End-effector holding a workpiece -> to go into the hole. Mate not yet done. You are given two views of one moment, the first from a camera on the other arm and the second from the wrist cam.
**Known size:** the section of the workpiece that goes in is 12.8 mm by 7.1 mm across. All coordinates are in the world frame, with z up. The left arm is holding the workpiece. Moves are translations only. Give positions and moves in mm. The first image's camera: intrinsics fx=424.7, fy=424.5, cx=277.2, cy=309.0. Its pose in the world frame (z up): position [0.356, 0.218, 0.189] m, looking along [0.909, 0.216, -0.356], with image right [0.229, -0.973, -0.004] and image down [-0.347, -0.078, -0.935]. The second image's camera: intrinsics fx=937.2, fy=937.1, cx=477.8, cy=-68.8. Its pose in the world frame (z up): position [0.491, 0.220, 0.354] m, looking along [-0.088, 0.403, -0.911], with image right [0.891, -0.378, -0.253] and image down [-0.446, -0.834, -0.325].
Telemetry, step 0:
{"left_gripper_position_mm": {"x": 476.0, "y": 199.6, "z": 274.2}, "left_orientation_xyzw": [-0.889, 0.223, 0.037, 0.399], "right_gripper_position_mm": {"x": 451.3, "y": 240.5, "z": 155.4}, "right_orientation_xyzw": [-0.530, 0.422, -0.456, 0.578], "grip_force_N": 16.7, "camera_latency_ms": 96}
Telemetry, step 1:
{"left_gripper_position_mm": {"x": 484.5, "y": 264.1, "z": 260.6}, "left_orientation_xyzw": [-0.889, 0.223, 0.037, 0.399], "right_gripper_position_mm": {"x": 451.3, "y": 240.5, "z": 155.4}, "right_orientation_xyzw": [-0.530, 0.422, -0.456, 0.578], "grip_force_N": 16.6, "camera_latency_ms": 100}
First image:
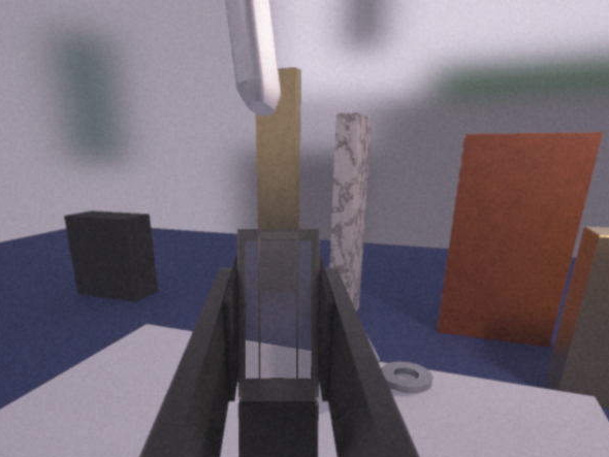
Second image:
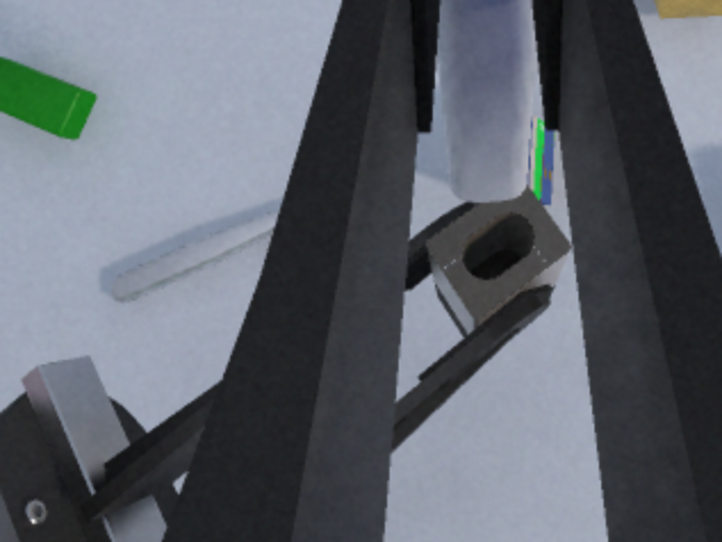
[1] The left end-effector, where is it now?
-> {"x": 484.5, "y": 264.1, "z": 260.6}

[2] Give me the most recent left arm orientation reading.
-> [-0.889, 0.223, 0.037, 0.399]
